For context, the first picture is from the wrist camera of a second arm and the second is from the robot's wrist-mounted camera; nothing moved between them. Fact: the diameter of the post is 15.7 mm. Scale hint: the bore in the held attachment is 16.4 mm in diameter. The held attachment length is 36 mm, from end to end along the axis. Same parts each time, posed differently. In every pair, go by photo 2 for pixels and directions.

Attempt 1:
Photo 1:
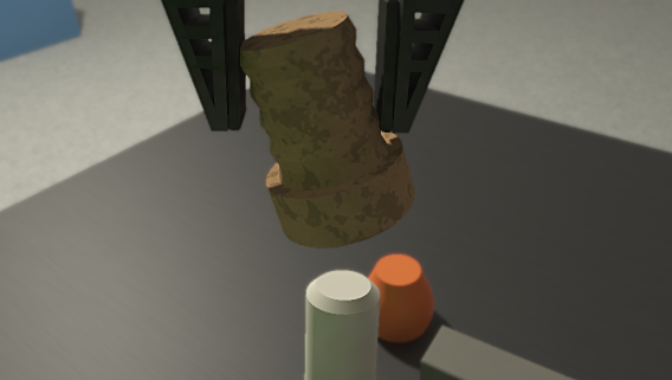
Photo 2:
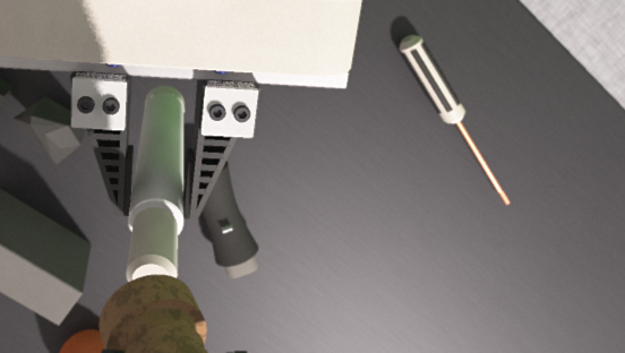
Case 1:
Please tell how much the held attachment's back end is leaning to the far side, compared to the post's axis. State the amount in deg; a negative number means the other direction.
-5
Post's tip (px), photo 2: [151, 279]

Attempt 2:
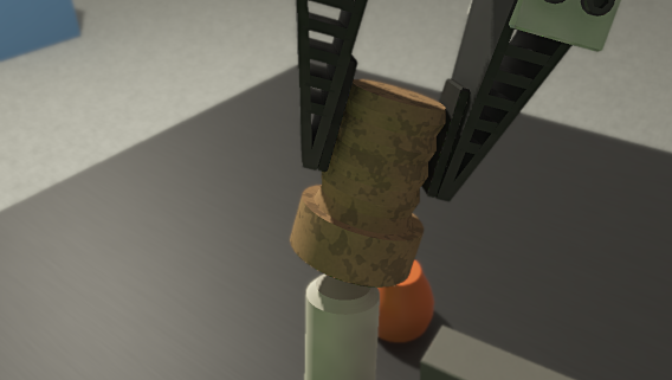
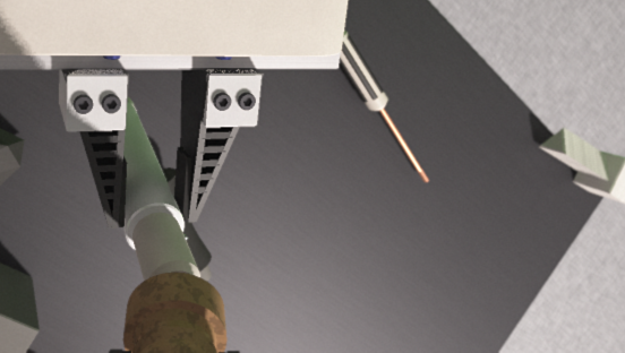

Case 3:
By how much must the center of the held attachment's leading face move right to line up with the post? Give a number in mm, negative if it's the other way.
+2
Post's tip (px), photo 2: [175, 288]

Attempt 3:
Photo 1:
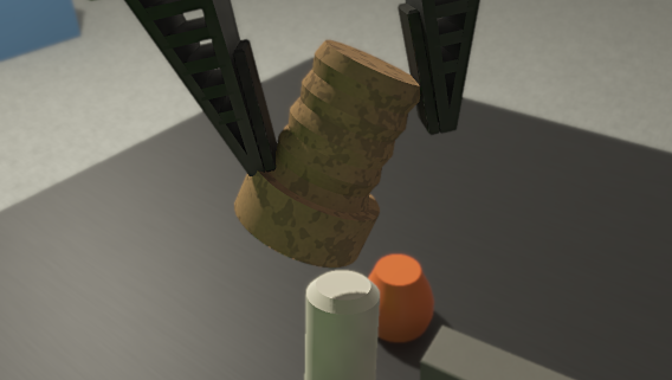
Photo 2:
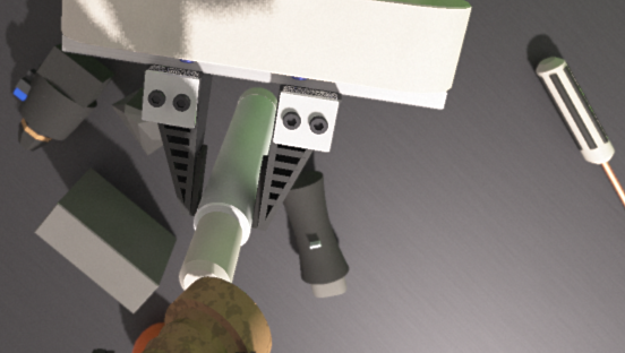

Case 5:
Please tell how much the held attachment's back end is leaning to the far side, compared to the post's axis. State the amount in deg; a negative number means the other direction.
+5

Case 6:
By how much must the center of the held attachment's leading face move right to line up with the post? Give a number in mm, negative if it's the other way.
-9
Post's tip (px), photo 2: [203, 285]

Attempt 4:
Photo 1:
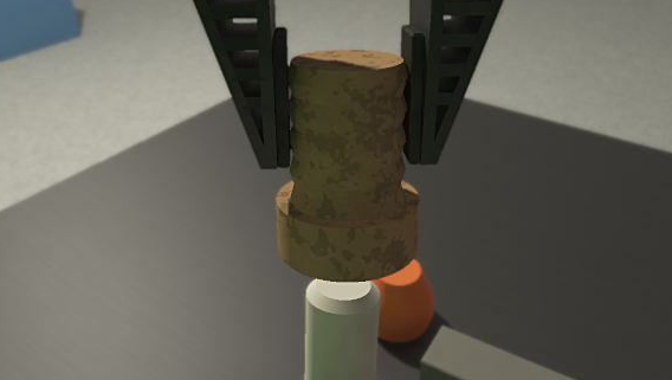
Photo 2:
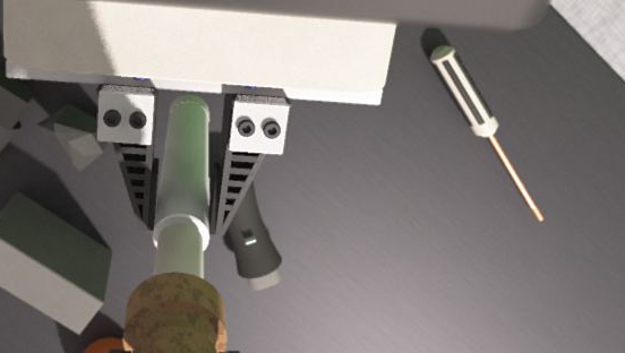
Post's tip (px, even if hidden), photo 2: [176, 298]

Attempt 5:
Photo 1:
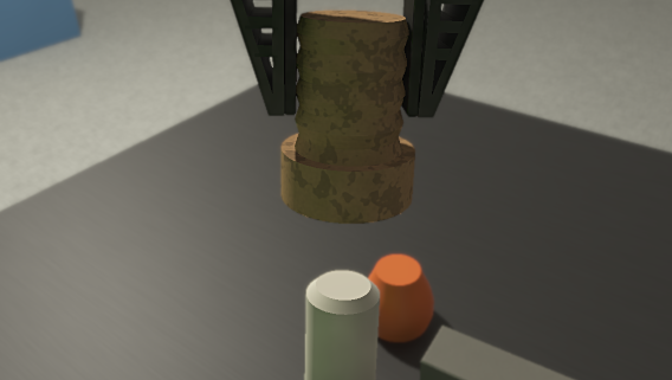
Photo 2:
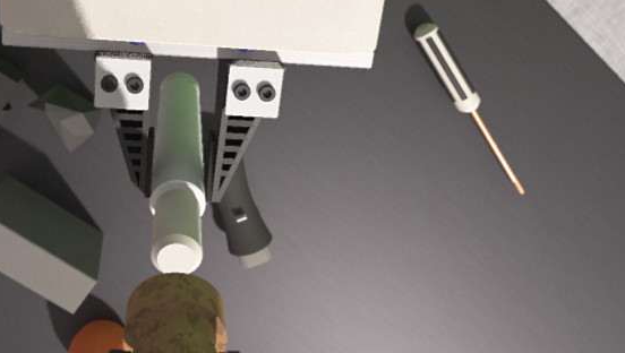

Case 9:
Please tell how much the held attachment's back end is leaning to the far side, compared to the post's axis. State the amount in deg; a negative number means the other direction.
0

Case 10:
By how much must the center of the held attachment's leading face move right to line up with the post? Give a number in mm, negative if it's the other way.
0
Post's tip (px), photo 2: [176, 259]

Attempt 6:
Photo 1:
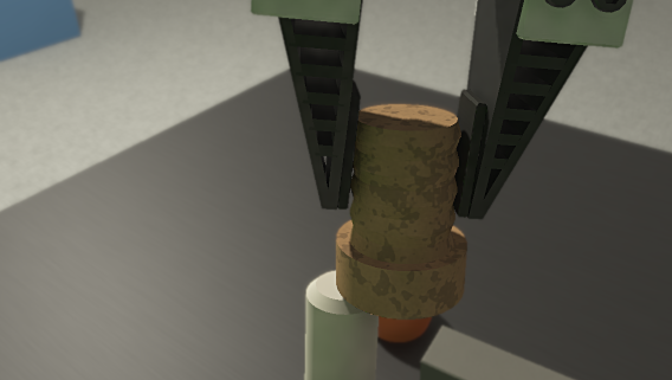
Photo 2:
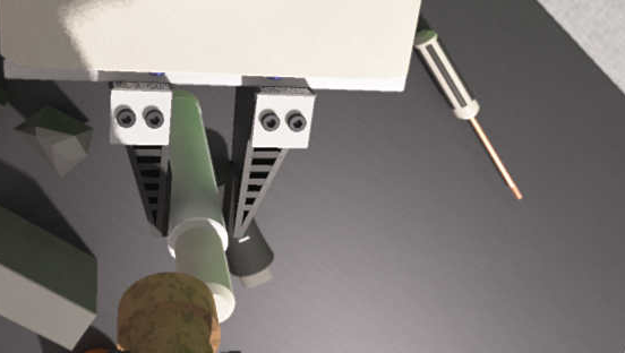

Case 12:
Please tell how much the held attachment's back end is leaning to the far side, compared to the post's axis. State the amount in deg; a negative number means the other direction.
+1

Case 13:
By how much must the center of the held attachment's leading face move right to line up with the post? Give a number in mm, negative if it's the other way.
+11
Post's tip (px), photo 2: [207, 310]
